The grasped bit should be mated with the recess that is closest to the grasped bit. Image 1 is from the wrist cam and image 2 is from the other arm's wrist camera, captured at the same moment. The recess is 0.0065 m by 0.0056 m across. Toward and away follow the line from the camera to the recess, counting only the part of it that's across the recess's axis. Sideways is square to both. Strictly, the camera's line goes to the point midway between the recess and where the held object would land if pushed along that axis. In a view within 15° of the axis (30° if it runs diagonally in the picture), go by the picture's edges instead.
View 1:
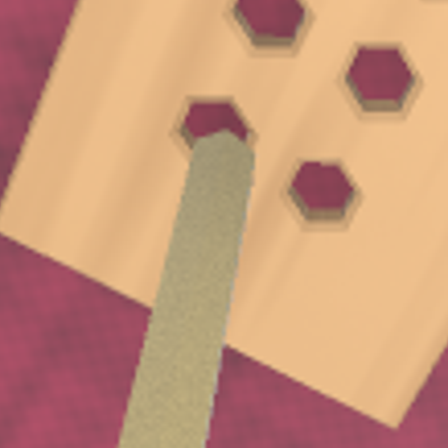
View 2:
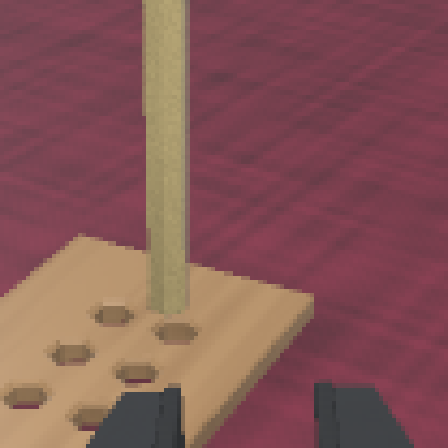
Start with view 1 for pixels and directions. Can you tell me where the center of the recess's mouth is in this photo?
[213, 135]
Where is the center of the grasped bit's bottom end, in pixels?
[224, 161]
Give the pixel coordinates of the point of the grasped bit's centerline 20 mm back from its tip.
[203, 260]
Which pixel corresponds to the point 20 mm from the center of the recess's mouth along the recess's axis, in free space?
[191, 230]
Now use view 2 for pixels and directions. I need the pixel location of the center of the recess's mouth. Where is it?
[176, 329]
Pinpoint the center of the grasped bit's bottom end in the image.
[168, 307]
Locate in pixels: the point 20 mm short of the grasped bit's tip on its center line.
[167, 186]
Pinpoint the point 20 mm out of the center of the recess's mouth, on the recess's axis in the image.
[175, 211]
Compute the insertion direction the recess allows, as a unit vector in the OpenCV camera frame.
[-0.03, 0.87, 0.49]
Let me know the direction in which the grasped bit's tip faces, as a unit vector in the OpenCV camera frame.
[-0.03, 0.87, 0.49]
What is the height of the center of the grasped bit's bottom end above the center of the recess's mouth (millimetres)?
3.4
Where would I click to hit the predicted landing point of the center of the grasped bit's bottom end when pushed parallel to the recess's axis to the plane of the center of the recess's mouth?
[169, 326]
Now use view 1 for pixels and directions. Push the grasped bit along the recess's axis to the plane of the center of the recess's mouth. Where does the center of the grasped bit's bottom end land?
[227, 146]
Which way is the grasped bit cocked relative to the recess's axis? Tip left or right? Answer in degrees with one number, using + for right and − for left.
0
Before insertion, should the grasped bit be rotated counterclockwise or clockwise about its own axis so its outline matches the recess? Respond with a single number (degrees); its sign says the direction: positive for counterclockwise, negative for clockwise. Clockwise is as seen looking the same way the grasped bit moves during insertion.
-17
